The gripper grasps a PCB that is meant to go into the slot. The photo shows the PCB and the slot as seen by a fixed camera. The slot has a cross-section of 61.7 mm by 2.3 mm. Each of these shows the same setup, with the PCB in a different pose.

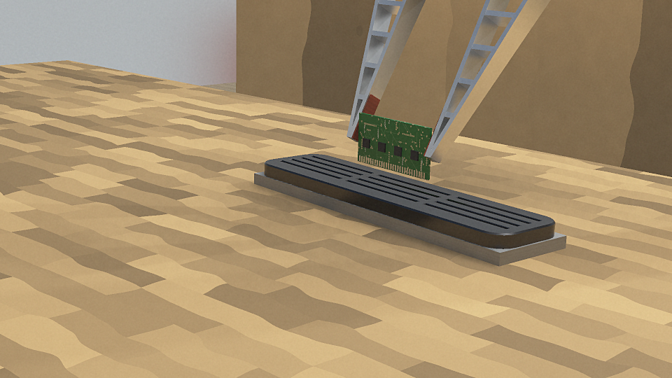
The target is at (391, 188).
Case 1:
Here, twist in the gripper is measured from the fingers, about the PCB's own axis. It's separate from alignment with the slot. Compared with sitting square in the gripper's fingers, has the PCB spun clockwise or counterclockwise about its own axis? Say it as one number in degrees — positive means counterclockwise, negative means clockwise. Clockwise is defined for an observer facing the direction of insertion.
0.0
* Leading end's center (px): (392, 170)
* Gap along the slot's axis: 11.1 mm

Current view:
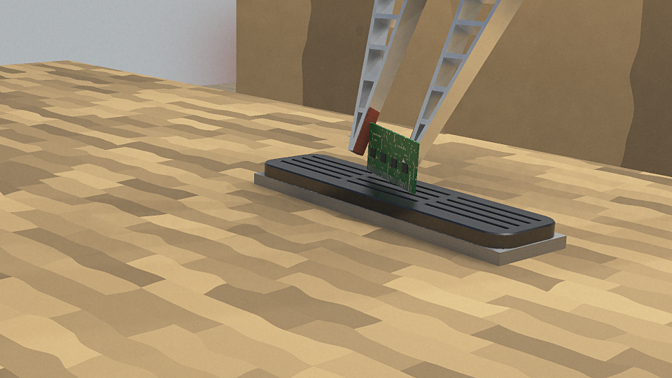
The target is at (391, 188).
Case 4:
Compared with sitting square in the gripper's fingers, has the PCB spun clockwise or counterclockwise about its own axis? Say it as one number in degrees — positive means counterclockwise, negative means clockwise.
-15.3
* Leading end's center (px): (390, 181)
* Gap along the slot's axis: 2.4 mm

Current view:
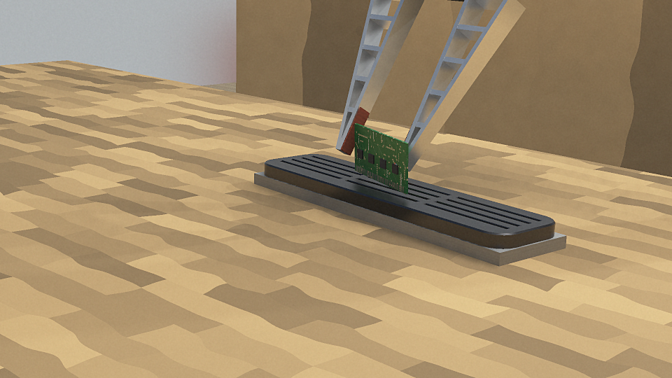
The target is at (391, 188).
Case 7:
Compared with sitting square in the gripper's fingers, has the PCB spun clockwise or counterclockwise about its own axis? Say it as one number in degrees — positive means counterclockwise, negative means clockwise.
-12.3
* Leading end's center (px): (380, 182)
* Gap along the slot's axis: 2.8 mm

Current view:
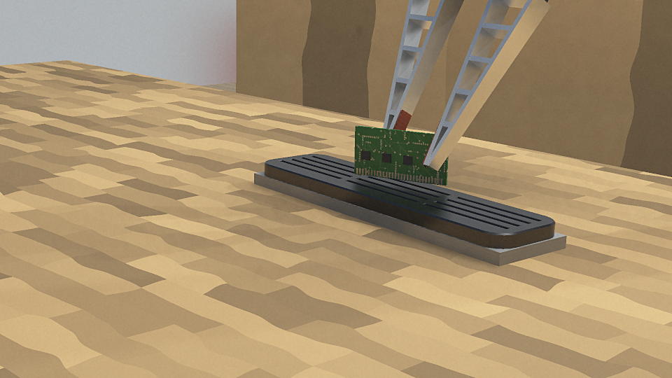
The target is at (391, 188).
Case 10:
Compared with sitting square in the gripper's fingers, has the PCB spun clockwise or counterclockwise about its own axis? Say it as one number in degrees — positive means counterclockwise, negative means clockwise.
22.9
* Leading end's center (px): (399, 179)
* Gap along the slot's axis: 2.7 mm

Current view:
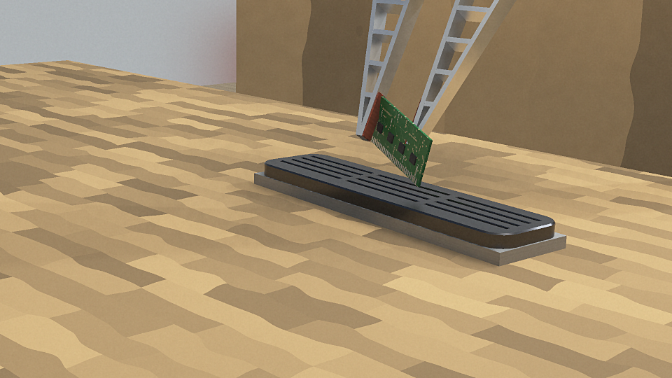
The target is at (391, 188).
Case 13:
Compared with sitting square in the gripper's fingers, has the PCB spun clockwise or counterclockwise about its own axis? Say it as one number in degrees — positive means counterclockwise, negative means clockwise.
-25.6
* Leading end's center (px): (394, 163)
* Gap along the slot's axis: 13.7 mm

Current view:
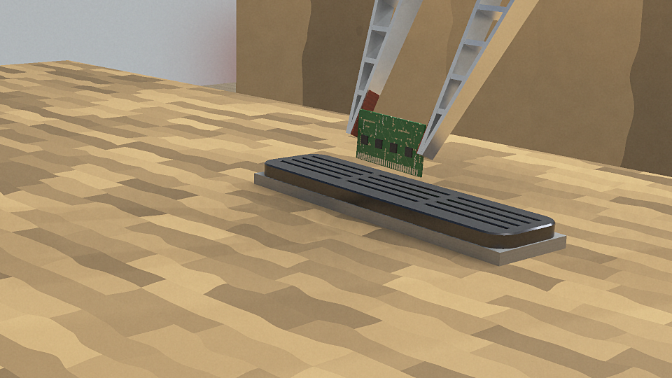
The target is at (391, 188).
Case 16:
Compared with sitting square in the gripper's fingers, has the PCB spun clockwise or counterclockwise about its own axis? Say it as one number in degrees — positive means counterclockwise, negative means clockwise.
0.0
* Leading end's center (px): (387, 167)
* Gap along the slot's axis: 13.4 mm
